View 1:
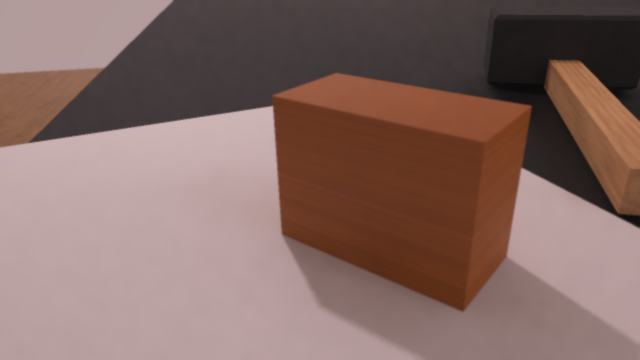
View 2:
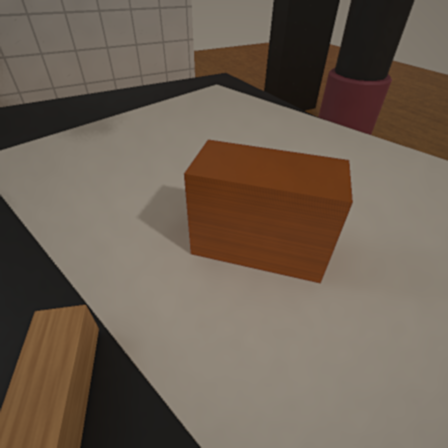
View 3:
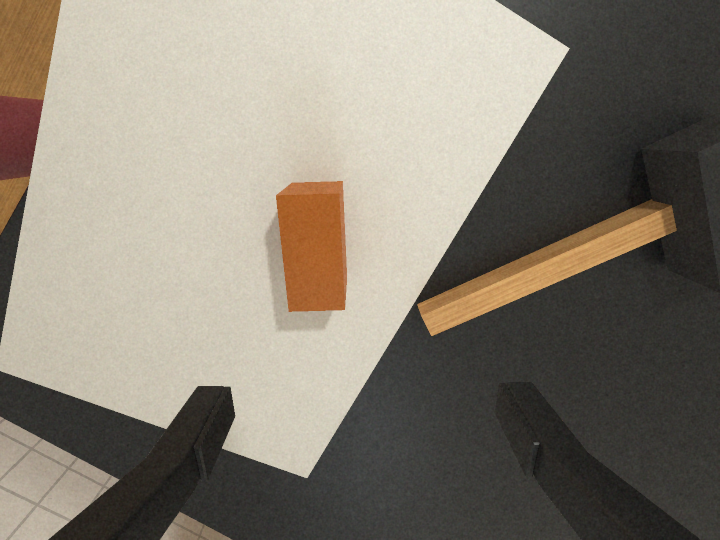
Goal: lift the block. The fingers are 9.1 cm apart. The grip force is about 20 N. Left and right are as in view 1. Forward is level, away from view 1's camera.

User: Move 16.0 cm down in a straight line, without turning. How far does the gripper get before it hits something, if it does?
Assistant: About 13.1 cm
